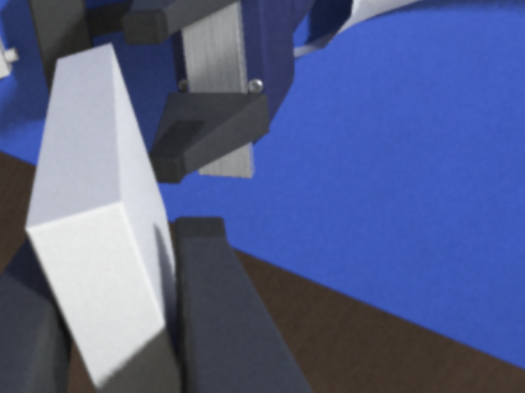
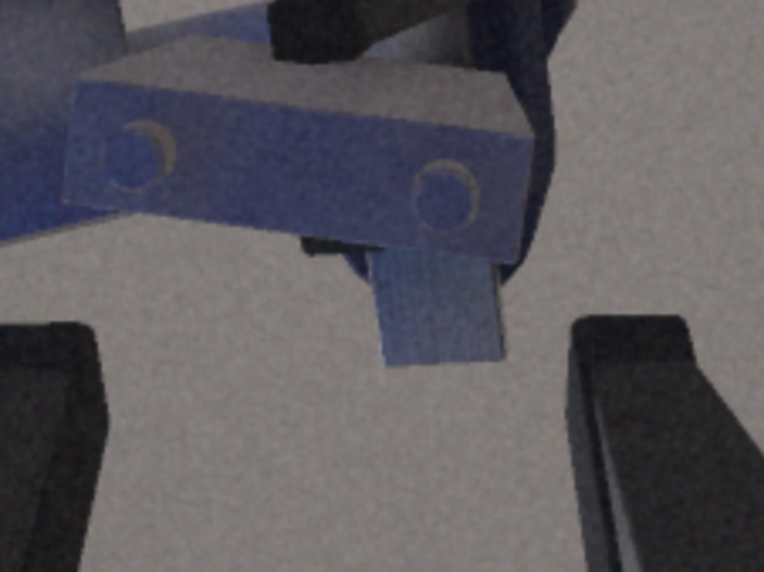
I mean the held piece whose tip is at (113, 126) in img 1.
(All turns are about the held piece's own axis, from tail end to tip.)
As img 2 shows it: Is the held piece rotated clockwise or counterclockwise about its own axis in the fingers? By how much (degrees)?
clockwise, 15°

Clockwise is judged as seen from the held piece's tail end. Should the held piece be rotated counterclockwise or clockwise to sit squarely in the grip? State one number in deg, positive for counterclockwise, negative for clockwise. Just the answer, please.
-15

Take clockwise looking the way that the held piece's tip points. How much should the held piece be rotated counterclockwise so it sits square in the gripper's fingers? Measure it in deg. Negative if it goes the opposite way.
-15

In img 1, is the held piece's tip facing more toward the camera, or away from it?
away

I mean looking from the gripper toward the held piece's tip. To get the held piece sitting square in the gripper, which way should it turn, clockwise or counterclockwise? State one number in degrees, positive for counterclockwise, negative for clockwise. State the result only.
-15
